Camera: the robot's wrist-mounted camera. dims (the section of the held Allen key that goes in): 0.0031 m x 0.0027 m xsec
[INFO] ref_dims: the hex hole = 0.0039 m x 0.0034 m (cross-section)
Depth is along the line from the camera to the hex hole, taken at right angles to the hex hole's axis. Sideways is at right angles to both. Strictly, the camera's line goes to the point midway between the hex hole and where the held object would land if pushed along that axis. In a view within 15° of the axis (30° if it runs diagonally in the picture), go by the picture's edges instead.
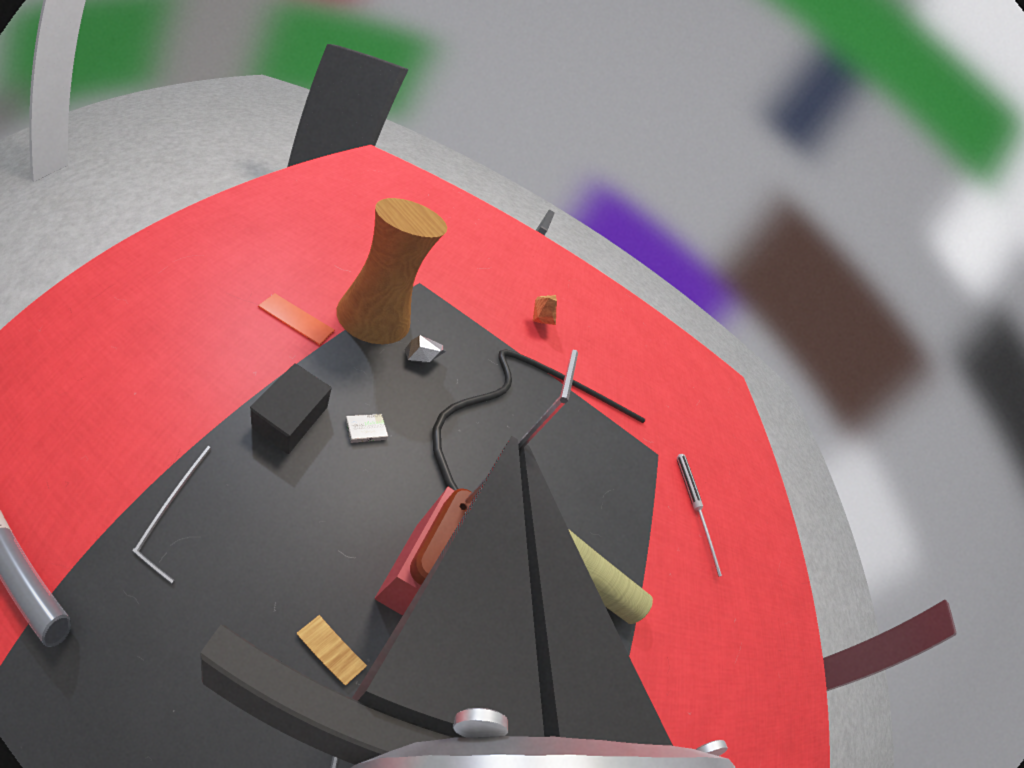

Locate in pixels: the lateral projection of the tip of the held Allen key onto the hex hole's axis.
(464, 505)
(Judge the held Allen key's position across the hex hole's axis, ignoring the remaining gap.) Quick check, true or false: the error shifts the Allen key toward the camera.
False
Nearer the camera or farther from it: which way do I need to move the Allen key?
Nearer the camera.
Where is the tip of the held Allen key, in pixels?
(467, 501)
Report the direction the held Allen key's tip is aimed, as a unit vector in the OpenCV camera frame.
[-0.48, 0.62, 0.61]
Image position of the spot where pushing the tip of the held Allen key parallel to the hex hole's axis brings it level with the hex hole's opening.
(466, 503)
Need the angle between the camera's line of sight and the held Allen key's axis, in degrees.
34°
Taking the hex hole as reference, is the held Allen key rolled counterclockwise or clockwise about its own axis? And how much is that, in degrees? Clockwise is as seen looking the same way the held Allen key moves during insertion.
Hard to tell from this view: probably between 19° clockwise and 26° counterclockwise. A closer look or another angle would help.
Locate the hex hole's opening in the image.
(463, 506)
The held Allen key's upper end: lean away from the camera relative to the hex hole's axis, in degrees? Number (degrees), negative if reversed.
0
